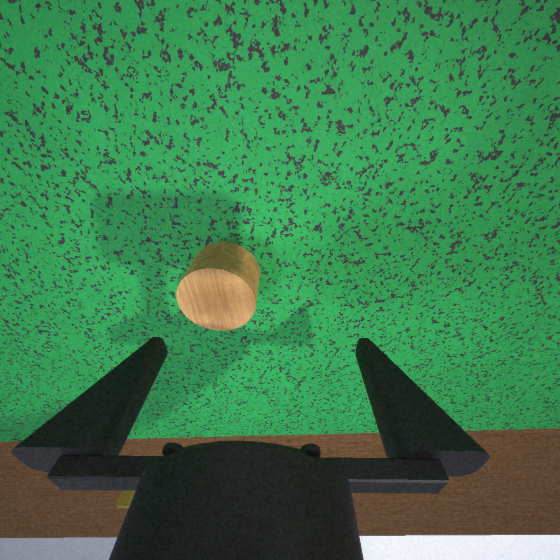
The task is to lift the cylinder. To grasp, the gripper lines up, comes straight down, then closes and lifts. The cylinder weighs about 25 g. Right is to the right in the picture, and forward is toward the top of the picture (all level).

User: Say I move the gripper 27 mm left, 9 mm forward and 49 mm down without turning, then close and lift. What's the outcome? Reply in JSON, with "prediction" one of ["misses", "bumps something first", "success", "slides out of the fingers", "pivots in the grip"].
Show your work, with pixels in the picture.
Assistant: Open fingertips: (149, 273) and (295, 273)
Their height above the table: 6 mm
Way in: clear.
The fingers overlap it by 24 mm from their tips.
Width at the pads: 41 mm
Once gripped, the pads press on it head-on.
Weight: about 25 g
Center of mass: (222, 285), 3 mm horizontally from the middle of where it's gripped
The pads can hold that.
Answer: {"prediction": "success"}

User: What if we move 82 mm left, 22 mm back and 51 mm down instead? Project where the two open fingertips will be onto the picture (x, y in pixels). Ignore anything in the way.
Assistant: (84, 308) and (213, 309)

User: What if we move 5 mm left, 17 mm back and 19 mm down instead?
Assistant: (177, 340) and (334, 341)

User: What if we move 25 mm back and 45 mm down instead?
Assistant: (200, 319) and (334, 319)

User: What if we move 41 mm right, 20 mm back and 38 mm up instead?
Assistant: (246, 458) and (481, 460)

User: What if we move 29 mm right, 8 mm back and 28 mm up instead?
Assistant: (216, 413) and (444, 414)

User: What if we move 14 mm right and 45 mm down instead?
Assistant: (216, 288) and (361, 289)

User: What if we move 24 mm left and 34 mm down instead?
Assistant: (147, 299) and (300, 300)

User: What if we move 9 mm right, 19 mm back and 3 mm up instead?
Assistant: (190, 375) and (369, 376)
